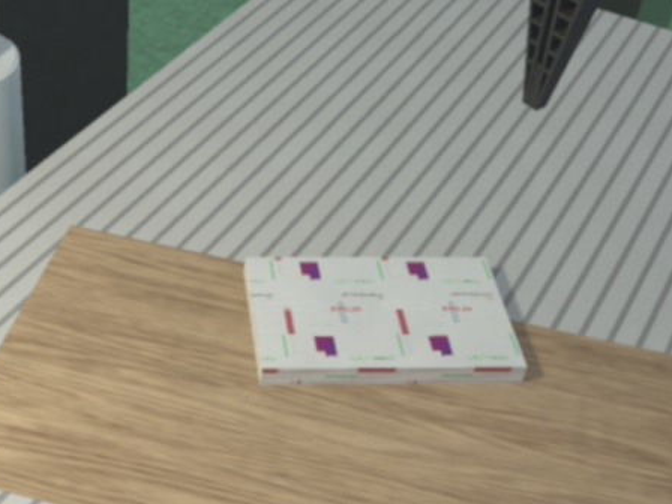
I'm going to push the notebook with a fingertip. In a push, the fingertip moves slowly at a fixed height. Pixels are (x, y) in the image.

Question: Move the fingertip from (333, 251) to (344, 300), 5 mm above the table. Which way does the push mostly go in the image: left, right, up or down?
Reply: down

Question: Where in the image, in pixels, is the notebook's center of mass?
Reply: (378, 317)

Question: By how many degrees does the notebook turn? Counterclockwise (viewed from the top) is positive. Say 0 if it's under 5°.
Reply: 14
